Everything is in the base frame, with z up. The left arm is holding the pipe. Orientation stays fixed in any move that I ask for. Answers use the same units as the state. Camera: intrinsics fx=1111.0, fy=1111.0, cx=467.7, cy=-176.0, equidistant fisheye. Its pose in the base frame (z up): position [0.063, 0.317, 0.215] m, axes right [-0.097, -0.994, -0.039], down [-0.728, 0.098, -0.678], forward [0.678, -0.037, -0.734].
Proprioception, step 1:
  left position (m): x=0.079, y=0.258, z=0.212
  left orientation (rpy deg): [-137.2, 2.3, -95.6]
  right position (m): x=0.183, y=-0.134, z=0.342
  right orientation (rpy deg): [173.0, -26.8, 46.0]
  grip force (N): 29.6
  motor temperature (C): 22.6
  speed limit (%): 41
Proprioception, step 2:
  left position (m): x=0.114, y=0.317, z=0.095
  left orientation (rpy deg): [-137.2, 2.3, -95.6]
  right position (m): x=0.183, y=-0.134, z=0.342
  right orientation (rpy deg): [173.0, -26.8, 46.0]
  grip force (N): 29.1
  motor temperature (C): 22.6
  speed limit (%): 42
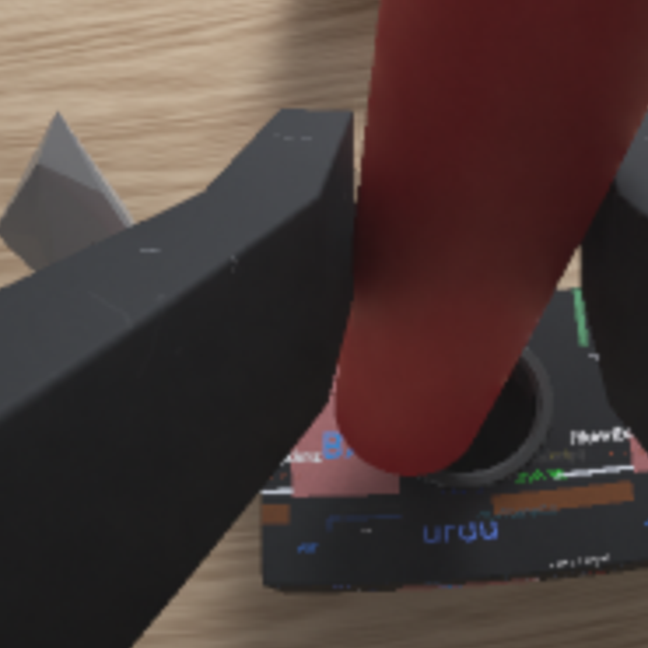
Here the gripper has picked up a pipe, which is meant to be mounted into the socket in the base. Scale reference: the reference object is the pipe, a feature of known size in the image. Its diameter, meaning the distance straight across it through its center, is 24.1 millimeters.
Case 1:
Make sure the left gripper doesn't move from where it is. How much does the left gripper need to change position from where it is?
x=0.000, y=0.000, z=0.000

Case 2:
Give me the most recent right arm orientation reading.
[173.0, -26.8, 46.0]

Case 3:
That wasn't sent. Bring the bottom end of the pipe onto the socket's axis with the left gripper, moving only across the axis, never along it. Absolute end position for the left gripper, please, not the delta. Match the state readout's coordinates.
x=0.115, y=0.308, z=0.095
